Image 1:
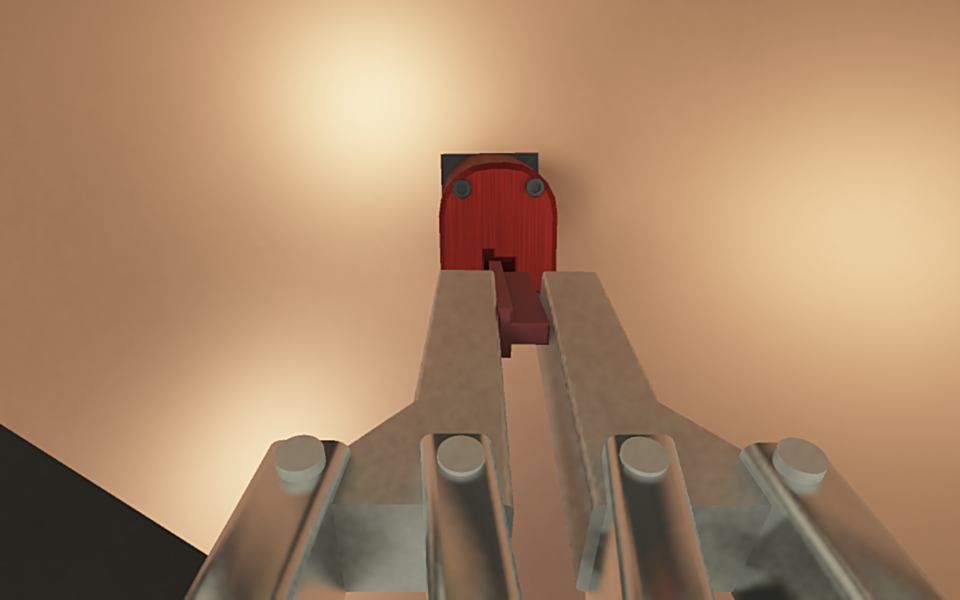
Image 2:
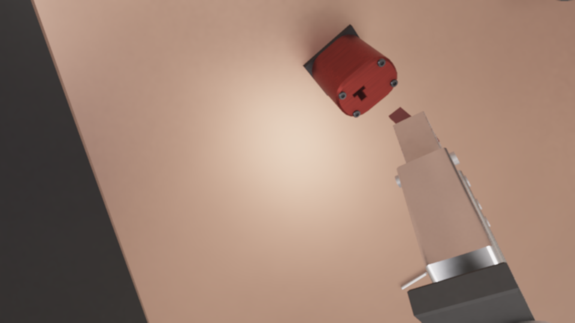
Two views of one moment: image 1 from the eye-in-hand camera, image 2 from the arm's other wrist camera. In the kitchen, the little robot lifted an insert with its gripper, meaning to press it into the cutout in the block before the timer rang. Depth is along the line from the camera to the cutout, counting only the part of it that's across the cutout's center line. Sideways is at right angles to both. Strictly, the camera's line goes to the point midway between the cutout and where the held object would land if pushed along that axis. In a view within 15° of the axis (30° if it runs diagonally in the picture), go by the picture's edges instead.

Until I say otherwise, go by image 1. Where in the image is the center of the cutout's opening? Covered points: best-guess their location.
[499, 265]

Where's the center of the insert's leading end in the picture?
[508, 279]

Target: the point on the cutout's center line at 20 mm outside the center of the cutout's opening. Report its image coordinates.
[505, 287]

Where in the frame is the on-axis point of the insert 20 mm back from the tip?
[517, 311]

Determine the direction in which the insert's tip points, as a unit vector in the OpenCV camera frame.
[-0.01, -0.27, 0.96]

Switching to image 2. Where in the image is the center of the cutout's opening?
[361, 94]

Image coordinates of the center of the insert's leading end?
[396, 115]

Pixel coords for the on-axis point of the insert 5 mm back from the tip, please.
[402, 120]

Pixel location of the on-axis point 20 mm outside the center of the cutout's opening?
[378, 111]

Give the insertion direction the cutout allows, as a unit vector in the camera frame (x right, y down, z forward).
[-0.29, -0.57, 0.77]

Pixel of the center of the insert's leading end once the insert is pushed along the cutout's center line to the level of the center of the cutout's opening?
[367, 89]

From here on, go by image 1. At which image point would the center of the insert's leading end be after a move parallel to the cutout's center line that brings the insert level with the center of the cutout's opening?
[498, 246]

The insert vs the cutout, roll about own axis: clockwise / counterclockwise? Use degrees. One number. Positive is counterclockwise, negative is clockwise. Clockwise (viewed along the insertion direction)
-2

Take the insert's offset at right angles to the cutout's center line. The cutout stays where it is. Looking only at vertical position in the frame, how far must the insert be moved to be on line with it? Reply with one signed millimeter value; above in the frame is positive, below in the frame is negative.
-5 mm
